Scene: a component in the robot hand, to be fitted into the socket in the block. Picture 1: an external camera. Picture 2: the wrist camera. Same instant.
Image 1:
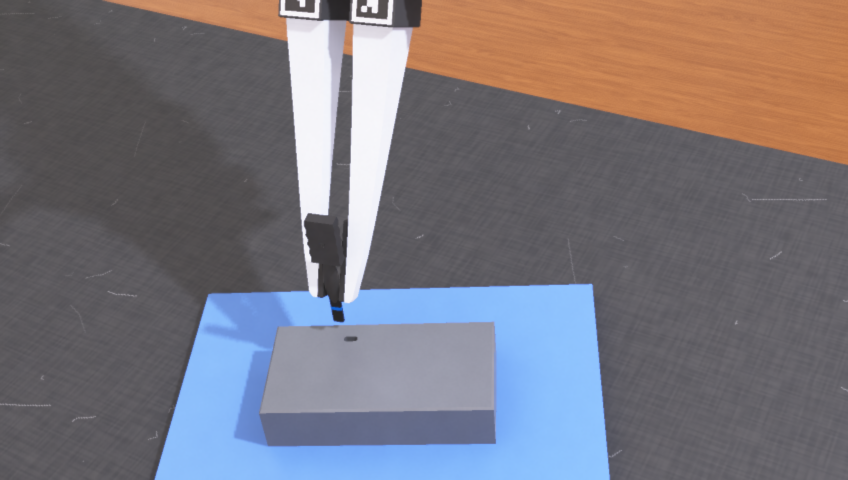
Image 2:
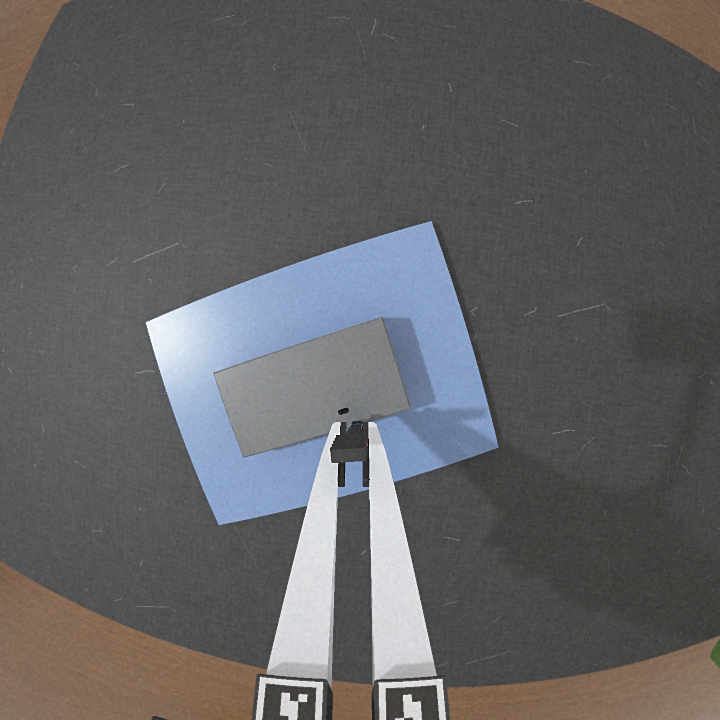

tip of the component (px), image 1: (339, 320)
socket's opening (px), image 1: (350, 338)
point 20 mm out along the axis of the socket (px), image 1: (344, 301)
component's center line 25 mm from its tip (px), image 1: (330, 274)
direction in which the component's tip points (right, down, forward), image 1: [0.08, 0.73, 0.68]
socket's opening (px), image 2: (343, 411)
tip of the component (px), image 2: (357, 422)
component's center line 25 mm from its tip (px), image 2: (353, 435)
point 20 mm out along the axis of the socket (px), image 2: (340, 421)
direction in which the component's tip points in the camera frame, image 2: [0.05, -0.05, 1.00]
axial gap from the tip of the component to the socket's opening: 4 mm
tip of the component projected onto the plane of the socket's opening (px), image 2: (357, 420)
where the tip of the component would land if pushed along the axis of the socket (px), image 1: (340, 327)

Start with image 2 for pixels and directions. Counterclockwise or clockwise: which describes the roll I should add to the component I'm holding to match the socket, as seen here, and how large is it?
Counterclockwise, 12.7°.

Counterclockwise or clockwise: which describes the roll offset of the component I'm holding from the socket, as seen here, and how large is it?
Clockwise, 12.7°.

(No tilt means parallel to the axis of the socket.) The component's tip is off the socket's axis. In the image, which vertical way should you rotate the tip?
Up

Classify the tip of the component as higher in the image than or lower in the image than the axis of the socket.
lower

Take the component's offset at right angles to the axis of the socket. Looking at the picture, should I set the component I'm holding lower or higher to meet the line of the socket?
higher
